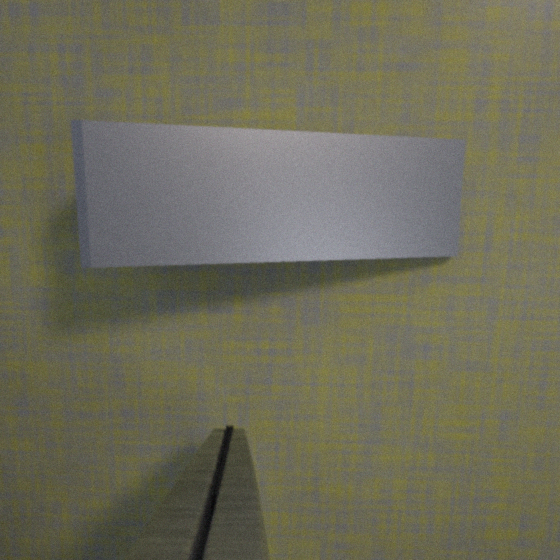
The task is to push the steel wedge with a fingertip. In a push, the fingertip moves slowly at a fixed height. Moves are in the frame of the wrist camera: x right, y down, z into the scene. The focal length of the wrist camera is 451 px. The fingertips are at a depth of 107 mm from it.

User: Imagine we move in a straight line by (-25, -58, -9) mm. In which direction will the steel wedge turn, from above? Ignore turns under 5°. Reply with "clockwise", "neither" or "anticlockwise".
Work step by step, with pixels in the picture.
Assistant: The push goes from (231, 457) to (112, 205).
In the picture, it goes mostly up.
The center of mass is at (243, 198).
The push's line passes left of the center of mass.
Pushing up, left of the center of mass, turns it clockwise.
Answer: clockwise
